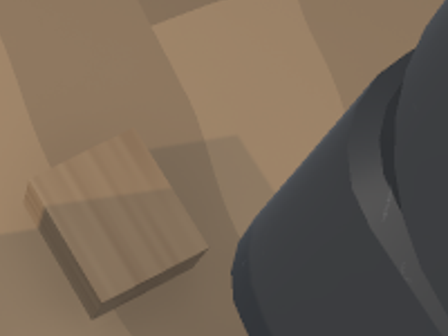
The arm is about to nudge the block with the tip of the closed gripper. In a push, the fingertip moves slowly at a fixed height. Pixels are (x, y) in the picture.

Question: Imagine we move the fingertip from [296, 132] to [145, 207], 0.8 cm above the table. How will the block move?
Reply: It slides along with almost no turn.
